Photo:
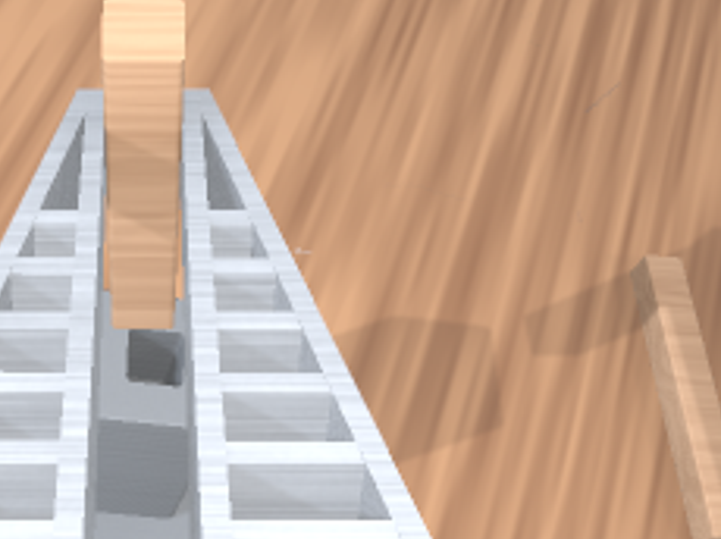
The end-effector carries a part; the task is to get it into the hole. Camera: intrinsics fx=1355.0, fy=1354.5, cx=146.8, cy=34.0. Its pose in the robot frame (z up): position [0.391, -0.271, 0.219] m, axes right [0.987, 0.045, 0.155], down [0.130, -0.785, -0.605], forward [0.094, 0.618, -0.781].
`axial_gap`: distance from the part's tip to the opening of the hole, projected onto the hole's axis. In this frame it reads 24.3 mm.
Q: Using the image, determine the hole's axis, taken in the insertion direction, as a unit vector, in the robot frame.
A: [0.00, 0.00, -1.00]

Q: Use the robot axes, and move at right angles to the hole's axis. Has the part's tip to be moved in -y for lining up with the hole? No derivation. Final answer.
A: no

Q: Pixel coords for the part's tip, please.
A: [142, 300]

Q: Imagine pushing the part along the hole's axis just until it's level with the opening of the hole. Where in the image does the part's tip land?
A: [119, 369]

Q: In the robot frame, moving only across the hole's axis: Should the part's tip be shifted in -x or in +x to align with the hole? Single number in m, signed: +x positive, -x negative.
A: 0.006

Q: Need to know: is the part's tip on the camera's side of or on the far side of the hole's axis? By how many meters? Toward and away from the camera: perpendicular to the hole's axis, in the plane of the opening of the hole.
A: camera's side, 0.004 m

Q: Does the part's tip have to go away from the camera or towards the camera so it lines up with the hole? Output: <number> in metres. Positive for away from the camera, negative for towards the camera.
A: 0.004

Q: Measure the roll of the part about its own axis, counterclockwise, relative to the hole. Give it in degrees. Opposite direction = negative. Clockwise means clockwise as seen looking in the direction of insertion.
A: 3

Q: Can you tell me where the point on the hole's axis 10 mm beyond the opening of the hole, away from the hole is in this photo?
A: [166, 330]

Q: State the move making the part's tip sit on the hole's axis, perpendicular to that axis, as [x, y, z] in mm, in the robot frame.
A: [5.7, 2.8, 0.0]

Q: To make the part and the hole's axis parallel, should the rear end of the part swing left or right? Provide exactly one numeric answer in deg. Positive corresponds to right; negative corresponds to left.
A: 9

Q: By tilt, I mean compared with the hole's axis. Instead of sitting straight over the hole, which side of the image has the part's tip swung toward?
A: Right

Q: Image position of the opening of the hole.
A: [155, 356]

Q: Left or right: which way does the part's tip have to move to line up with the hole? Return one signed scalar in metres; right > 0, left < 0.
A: 0.005

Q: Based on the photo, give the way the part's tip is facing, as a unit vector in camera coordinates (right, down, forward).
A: [0.00, 0.62, 0.78]

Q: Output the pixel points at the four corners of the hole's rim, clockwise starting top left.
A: [128, 327], [185, 333], [183, 387], [125, 381]
